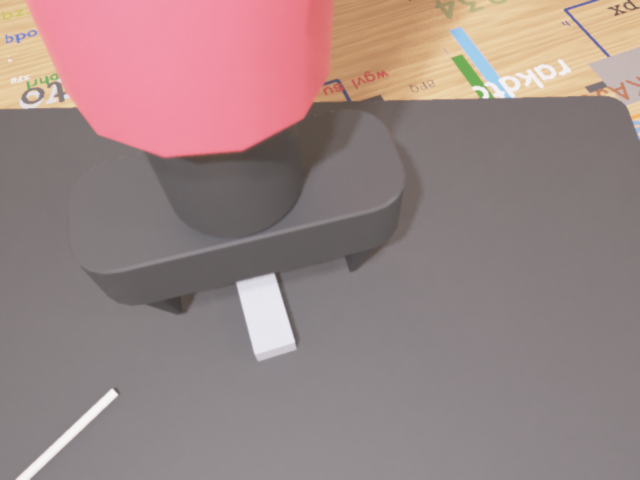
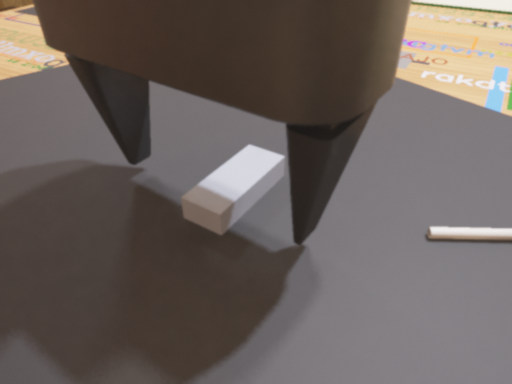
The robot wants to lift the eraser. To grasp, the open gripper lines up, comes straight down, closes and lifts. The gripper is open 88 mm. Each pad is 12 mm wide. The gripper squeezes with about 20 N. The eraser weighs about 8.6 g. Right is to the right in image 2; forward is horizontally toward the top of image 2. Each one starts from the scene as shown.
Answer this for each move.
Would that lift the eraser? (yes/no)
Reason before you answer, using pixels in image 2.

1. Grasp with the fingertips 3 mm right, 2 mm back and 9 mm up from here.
Open fingertips: (144, 147) and (310, 220)
Their height above the table: 16 mm
Way in: clear.
Between the pads: nothing. They close 5 mm short of it.
Answer: no

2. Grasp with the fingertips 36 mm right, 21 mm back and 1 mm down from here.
Open fingertips: (214, 187) and (413, 278)
Their height above the table: 6 mm
Way in: a finger hits the eraser at (219, 173).
Answer: no

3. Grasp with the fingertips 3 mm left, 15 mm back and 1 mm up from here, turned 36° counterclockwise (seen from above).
Open fingertips: (90, 213) and (312, 212)
Their height above the table: 8 mm
Way in: clear.
The fingers overlap it by 2 mm from their tips.
They meet a corner or a slope.
That's too steep for friction to hold.
Answer: no
